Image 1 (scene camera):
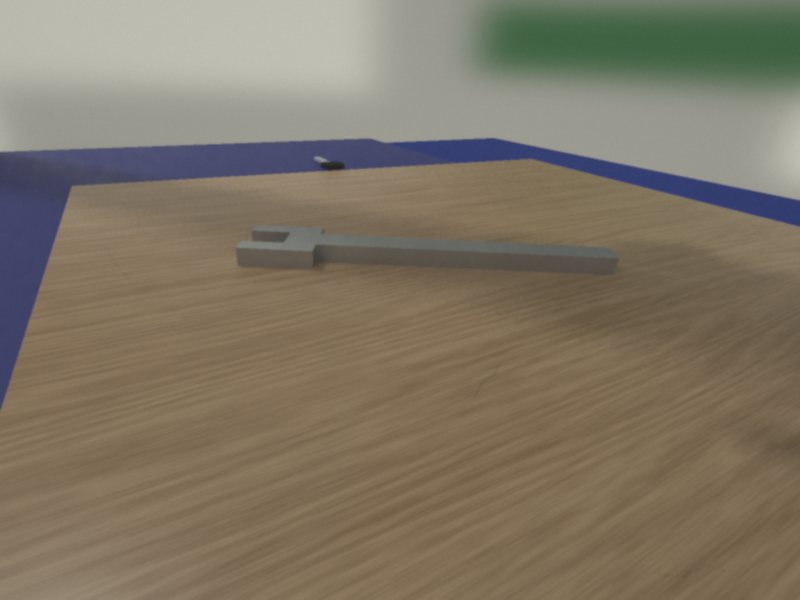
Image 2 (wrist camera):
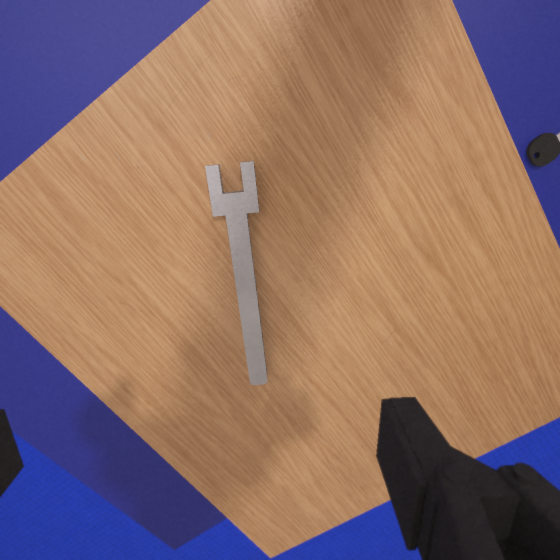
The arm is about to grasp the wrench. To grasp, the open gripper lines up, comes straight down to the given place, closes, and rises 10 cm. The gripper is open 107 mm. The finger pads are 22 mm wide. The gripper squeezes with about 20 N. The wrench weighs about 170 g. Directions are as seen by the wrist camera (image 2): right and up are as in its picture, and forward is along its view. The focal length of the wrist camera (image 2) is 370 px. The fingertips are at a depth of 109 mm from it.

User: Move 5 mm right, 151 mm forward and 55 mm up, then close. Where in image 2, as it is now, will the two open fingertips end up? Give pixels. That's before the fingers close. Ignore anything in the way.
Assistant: [176, 268] and [328, 264]

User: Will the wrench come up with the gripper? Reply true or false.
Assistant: true

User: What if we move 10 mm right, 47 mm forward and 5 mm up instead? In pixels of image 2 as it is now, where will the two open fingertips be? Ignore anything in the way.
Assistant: [118, 378] and [372, 371]

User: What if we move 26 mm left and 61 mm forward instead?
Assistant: [54, 381] and [287, 375]
